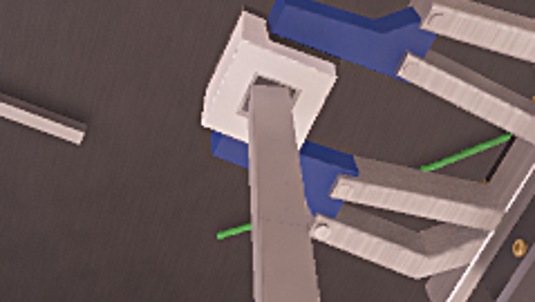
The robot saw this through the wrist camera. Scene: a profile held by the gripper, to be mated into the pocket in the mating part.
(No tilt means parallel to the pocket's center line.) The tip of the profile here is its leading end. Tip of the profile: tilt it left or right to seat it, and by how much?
Right by 2°
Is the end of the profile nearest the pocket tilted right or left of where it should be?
left
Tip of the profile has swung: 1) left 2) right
1
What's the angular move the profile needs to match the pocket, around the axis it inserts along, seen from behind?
18 degrees clockwise
